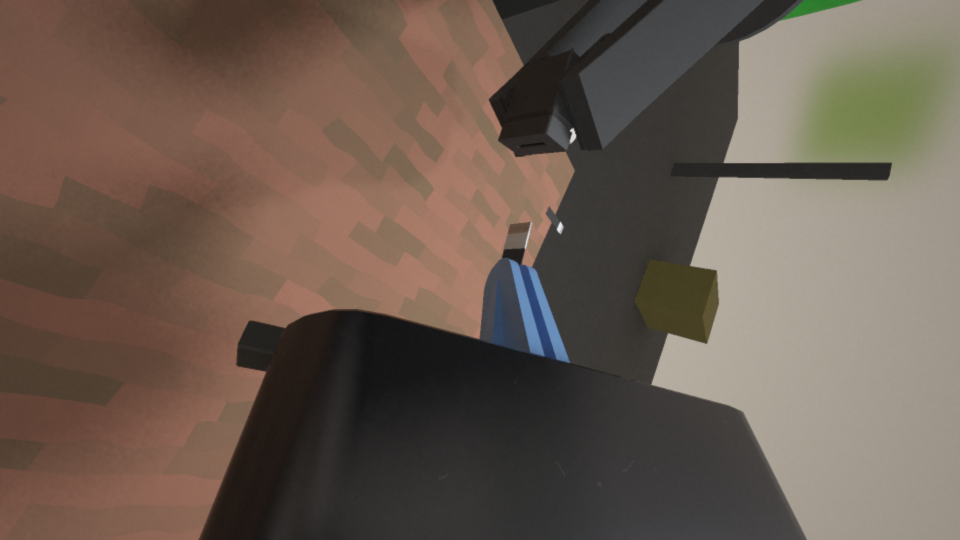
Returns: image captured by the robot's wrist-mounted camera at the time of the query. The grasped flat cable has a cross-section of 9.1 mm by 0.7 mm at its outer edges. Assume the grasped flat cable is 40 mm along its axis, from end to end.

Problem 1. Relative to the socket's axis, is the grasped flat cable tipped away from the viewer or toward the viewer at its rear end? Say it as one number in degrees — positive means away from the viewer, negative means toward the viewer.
-15

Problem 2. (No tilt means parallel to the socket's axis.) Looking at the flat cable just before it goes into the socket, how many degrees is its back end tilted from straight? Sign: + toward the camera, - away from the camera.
+15°

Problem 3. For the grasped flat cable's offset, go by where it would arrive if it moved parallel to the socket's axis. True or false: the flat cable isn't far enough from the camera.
False

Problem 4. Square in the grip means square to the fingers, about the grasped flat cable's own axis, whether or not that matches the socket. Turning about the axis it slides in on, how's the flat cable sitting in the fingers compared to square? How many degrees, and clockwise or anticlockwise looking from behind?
24 degrees clockwise

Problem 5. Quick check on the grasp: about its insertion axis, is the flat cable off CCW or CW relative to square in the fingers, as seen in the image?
CW

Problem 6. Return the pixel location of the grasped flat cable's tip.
(520, 223)

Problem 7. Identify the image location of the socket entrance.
(530, 145)

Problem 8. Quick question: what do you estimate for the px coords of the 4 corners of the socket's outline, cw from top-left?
(517, 146), (542, 142), (545, 145), (519, 148)

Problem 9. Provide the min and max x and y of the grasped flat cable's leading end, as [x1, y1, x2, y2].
[510, 221, 532, 225]

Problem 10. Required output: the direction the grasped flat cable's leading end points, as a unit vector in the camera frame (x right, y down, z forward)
[0.26, -0.92, 0.29]

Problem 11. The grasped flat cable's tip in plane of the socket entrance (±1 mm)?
no

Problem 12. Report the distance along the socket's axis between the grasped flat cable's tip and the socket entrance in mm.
16.0 mm

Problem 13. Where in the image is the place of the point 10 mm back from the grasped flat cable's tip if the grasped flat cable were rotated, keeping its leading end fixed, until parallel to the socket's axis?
(512, 250)

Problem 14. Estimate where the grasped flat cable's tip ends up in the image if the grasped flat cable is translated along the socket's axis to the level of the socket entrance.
(534, 181)
